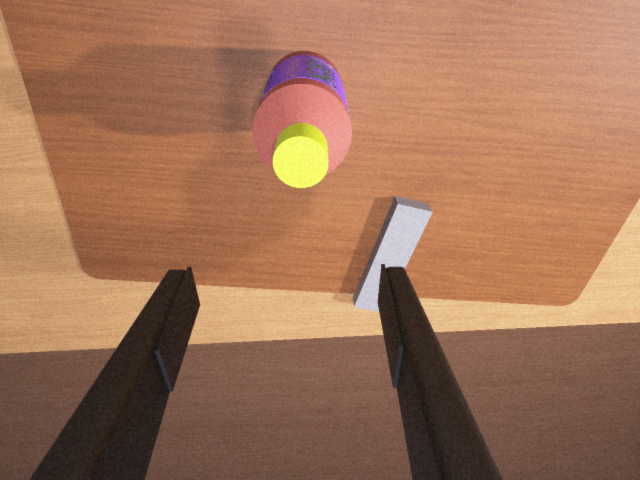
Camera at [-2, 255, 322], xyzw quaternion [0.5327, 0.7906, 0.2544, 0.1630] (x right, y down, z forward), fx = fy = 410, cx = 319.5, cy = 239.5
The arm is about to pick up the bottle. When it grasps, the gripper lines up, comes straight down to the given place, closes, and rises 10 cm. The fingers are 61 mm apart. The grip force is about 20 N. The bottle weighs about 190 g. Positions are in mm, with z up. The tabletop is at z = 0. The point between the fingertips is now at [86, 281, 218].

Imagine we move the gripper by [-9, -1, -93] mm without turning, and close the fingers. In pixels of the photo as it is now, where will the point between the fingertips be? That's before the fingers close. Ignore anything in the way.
[301, 149]

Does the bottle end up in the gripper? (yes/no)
yes
